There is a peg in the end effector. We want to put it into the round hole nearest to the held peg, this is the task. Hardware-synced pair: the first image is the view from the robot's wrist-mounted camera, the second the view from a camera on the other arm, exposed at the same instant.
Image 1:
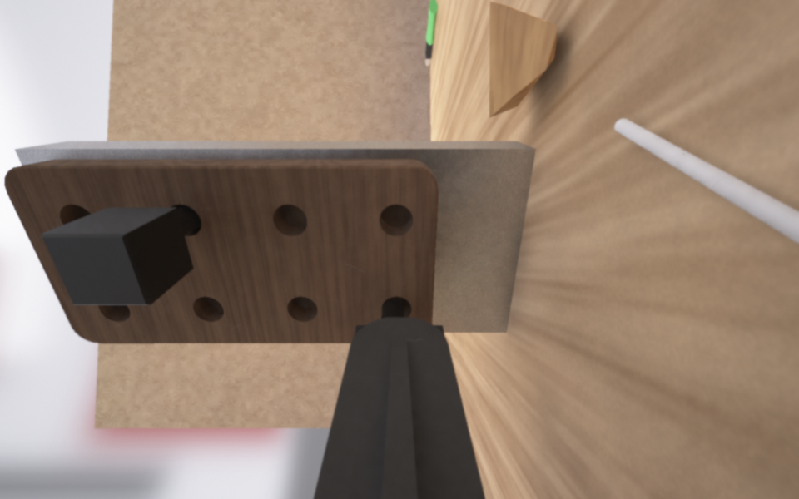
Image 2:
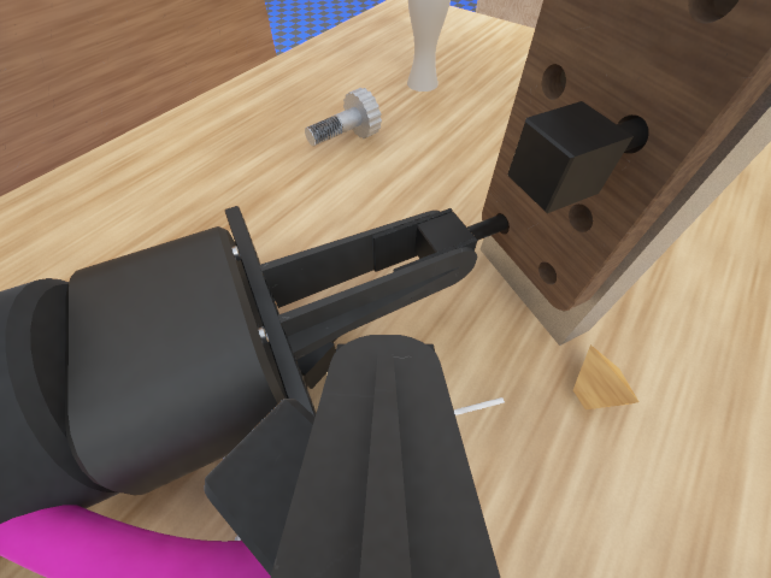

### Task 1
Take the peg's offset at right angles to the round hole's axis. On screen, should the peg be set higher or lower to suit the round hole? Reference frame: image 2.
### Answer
lower
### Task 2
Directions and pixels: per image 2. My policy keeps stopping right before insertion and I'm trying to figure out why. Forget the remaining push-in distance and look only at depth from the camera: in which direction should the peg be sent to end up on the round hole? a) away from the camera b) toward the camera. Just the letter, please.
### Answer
a
